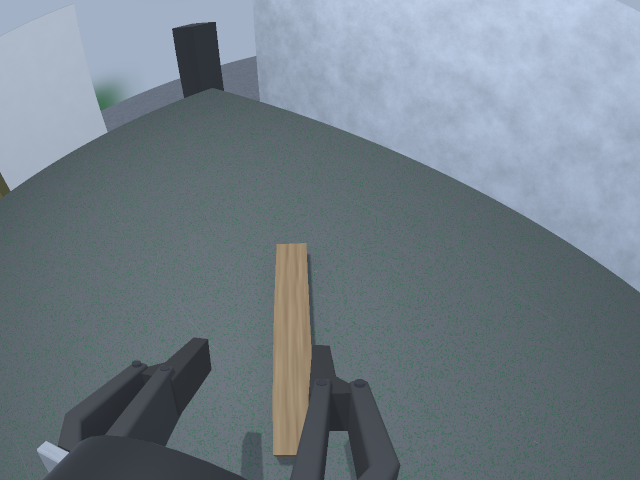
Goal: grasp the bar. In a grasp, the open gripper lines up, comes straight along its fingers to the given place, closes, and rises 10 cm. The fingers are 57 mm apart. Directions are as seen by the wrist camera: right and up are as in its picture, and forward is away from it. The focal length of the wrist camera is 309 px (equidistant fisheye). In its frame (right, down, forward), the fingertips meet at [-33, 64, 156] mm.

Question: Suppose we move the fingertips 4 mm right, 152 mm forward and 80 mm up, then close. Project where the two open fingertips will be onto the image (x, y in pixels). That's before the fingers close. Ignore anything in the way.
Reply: [263, 224] and [320, 225]

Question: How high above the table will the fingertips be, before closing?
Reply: 33 mm

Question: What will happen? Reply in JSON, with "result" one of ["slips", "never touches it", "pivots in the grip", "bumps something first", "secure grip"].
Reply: {"result": "never touches it"}

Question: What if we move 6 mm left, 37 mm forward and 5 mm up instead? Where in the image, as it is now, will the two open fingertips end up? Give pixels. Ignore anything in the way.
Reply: [219, 328] and [304, 332]

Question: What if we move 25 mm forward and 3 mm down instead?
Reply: [223, 346] and [313, 351]
